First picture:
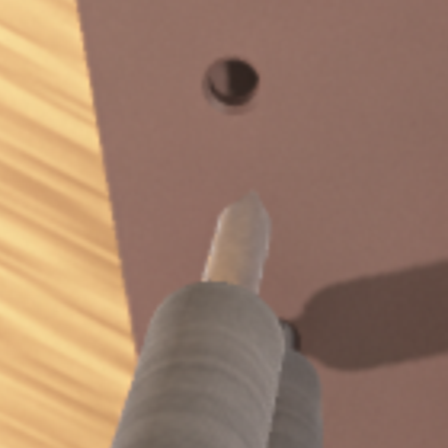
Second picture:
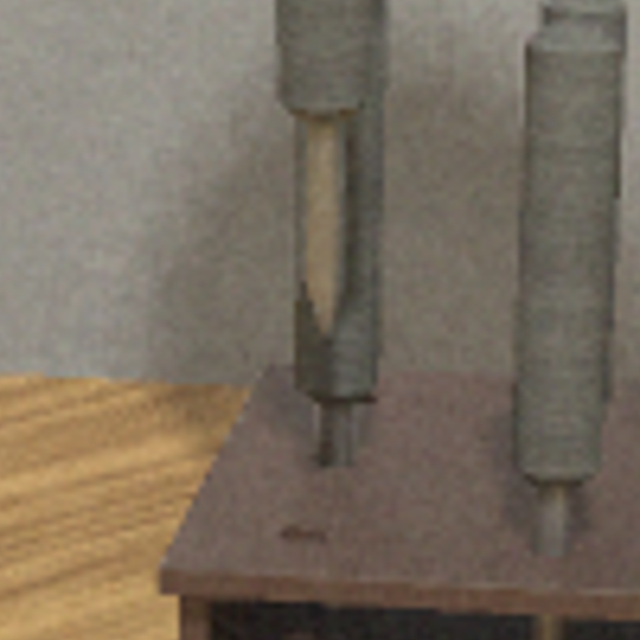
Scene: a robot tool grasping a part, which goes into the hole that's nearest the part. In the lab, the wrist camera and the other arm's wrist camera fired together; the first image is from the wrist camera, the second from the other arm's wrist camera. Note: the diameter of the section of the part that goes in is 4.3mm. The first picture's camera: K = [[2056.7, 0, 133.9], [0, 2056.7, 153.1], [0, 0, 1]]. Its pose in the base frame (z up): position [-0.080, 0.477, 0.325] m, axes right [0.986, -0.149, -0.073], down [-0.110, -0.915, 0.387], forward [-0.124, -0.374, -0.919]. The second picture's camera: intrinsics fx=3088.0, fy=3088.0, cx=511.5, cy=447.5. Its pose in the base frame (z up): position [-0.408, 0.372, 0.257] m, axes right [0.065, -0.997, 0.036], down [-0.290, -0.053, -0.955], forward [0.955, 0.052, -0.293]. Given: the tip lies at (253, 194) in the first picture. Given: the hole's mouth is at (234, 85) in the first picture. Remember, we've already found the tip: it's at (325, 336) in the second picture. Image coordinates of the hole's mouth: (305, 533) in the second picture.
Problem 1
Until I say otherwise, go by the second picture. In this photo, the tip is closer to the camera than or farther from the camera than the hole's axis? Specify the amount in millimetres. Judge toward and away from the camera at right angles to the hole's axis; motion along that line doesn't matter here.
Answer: 1.8 mm farther
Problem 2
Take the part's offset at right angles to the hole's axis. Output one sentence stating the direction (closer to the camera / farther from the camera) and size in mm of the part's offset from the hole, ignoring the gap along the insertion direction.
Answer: The part is 1.8 mm farther from the camera.
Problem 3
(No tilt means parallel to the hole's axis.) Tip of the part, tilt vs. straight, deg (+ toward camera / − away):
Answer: -4.4°
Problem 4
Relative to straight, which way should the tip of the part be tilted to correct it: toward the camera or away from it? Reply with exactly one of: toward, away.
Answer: toward
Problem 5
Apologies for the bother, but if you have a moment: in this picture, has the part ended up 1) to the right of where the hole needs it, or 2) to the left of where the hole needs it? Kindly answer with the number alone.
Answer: 1
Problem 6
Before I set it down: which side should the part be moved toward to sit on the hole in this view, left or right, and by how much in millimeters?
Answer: Left, 1.8 millimeters
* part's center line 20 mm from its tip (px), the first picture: (225, 303)
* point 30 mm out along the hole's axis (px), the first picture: (223, 222)
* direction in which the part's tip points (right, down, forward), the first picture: [0.15, -0.38, 0.91]
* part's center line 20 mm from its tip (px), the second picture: (324, 155)
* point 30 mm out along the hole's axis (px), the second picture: (310, 262)
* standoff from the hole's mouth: 21.5 mm
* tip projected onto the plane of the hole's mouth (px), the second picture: (322, 528)
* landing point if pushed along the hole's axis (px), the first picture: (257, 98)
